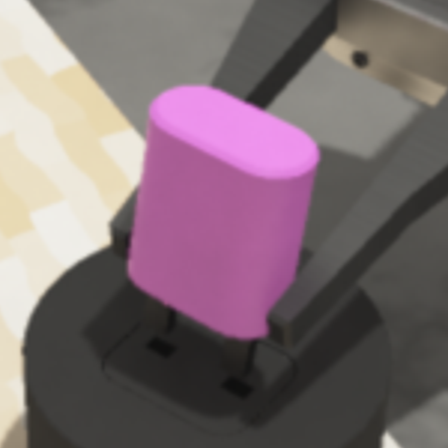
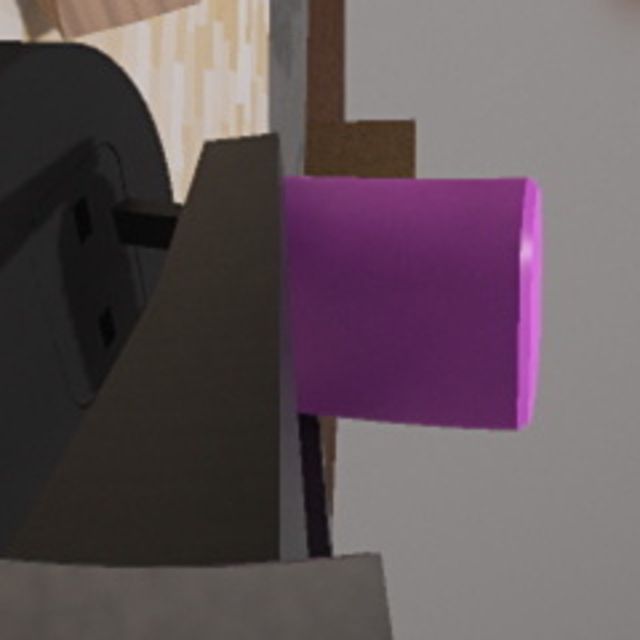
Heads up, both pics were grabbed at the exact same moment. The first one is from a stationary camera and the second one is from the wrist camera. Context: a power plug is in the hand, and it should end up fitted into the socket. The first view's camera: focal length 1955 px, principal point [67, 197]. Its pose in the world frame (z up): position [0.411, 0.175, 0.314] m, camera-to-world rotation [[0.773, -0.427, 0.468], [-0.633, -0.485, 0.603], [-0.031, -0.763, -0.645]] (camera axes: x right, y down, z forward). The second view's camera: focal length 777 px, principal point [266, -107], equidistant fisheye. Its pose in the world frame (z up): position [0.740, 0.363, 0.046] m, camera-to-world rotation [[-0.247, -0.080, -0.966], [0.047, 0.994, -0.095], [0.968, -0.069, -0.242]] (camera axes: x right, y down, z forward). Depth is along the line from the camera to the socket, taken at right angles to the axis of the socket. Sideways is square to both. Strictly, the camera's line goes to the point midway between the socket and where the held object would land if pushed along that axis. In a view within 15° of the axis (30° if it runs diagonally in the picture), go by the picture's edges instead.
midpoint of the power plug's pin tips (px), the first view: [196, 349]
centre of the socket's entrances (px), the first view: [198, 367]
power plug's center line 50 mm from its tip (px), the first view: [226, 173]
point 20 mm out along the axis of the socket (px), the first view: [199, 304]
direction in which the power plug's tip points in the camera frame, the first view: [-0.09, 0.81, 0.58]
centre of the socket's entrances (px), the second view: [95, 276]
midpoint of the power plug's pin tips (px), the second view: [134, 277]
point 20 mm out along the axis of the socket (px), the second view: [211, 288]
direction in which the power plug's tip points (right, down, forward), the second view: [-0.92, 0.09, 0.38]
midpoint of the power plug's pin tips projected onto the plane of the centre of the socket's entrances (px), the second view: [97, 273]
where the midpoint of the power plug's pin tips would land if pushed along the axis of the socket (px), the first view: [196, 369]

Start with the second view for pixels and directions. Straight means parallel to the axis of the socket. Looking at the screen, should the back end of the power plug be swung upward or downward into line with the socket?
upward

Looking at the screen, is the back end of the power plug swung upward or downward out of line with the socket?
downward

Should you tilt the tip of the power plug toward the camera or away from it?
toward

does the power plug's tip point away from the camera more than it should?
yes

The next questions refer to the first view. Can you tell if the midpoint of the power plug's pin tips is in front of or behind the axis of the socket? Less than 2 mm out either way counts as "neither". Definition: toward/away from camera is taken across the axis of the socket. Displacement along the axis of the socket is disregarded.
neither

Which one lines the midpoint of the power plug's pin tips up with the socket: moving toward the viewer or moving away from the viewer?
away
